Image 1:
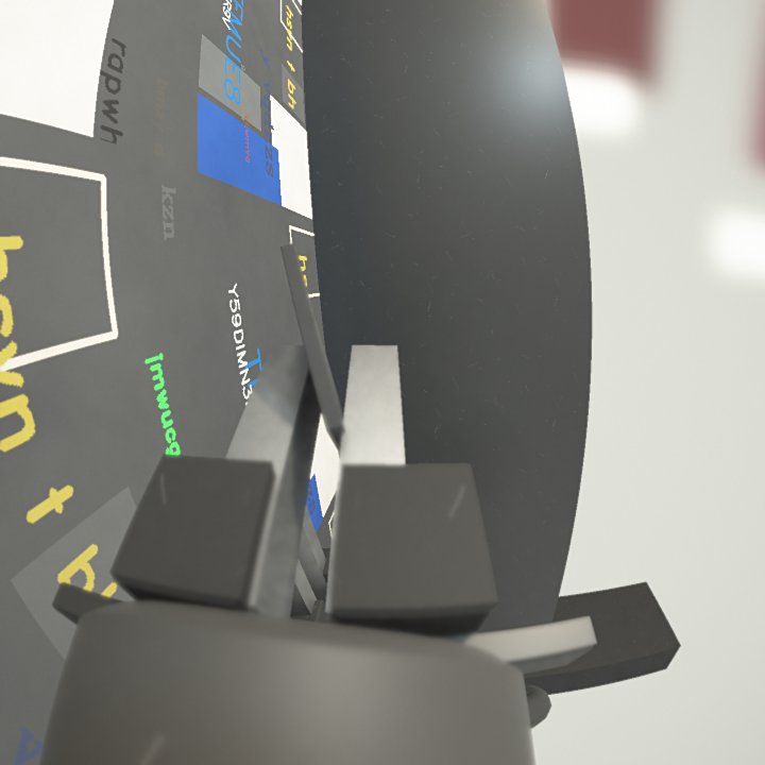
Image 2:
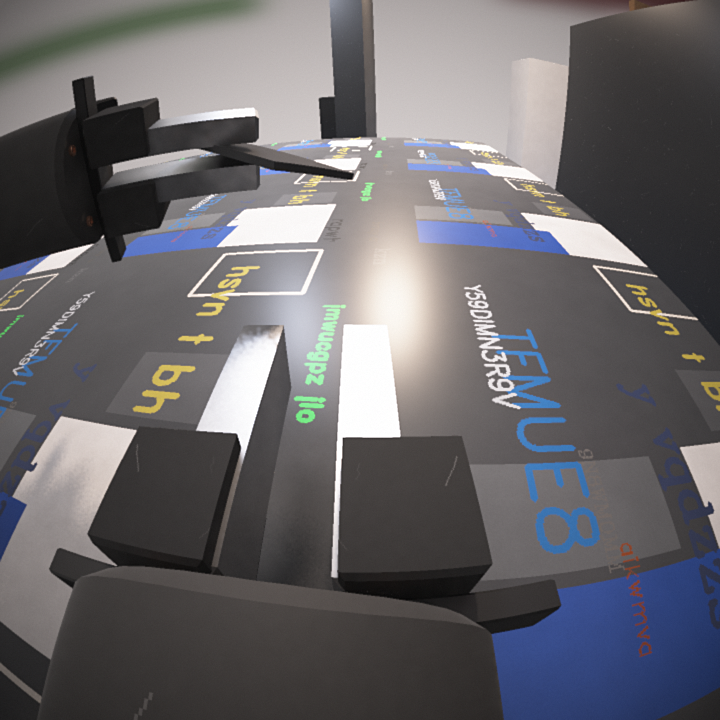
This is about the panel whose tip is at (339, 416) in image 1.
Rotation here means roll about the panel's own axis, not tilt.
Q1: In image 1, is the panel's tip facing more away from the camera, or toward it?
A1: away

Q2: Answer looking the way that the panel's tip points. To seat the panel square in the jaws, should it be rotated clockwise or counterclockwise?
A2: clockwise

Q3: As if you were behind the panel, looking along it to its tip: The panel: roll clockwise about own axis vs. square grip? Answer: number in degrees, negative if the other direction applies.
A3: -18
